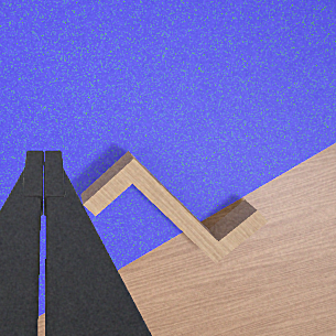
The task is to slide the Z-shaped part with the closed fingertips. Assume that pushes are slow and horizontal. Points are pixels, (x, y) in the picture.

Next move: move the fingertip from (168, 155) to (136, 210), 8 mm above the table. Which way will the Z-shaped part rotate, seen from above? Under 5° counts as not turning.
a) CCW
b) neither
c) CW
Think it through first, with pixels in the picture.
In the picture, it goes mostly down.
The center of mass is at (172, 207).
The push's line passes left of the center of mass.
Pushing down, left of the center of mass, turns it counterclockwise.
Answer: a
